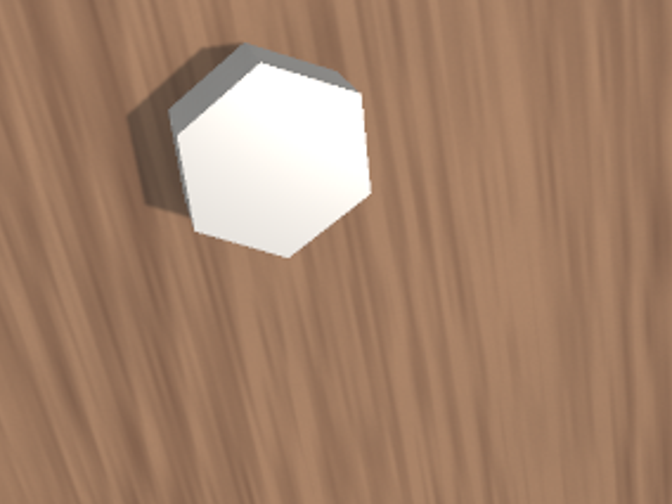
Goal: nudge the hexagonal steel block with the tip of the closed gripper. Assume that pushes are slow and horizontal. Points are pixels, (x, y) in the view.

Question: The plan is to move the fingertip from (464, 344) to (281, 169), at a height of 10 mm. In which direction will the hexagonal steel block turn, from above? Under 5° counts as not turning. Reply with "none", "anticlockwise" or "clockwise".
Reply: none
